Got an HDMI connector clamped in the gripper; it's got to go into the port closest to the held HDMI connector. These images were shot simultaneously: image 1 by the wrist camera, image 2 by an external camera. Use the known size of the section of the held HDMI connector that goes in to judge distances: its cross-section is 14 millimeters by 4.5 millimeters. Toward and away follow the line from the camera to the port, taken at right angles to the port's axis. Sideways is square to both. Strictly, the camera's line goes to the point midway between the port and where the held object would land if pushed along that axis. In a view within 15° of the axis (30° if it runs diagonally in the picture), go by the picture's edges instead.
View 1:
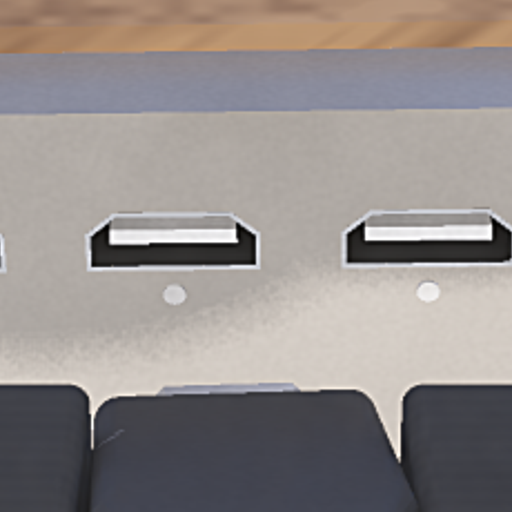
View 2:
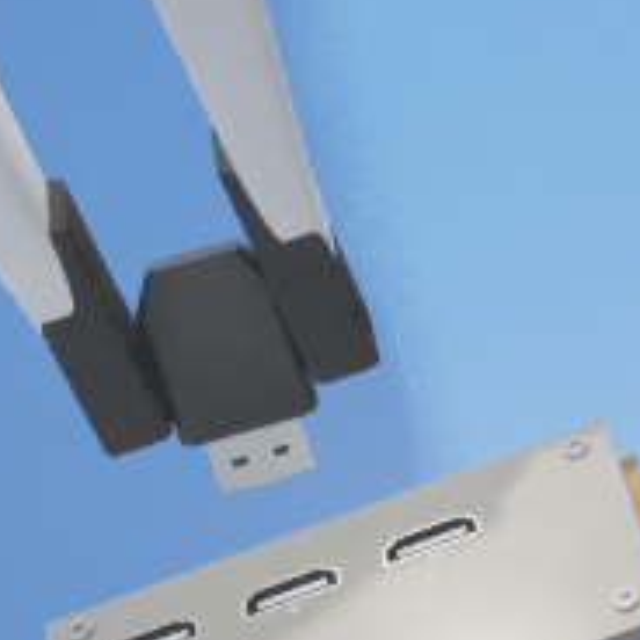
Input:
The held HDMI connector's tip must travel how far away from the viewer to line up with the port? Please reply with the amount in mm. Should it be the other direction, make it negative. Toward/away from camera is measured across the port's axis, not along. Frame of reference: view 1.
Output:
-0.6
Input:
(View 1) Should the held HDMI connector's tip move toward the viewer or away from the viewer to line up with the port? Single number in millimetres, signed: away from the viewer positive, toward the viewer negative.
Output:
-0.6
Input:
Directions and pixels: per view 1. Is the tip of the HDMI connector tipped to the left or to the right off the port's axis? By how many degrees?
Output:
3 degrees left
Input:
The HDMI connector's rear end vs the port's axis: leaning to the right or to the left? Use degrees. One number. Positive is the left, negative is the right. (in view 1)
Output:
-3
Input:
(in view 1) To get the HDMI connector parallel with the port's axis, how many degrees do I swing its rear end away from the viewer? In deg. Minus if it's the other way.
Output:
+20
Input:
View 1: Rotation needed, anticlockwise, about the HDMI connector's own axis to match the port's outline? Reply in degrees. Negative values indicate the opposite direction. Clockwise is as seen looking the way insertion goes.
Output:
+1
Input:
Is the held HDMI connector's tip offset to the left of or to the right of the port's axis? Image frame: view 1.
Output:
right
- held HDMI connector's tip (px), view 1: x=228, y=412
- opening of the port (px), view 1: x=172, y=241
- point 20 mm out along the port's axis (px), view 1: x=162, y=381
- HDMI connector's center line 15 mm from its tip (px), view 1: x=240, y=478
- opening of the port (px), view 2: x=290, y=589
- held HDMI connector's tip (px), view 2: x=270, y=477
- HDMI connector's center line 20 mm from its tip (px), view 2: x=227, y=354
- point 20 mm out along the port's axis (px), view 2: x=242, y=498
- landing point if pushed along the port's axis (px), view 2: x=323, y=581
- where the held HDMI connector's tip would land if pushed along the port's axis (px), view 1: x=232, y=249
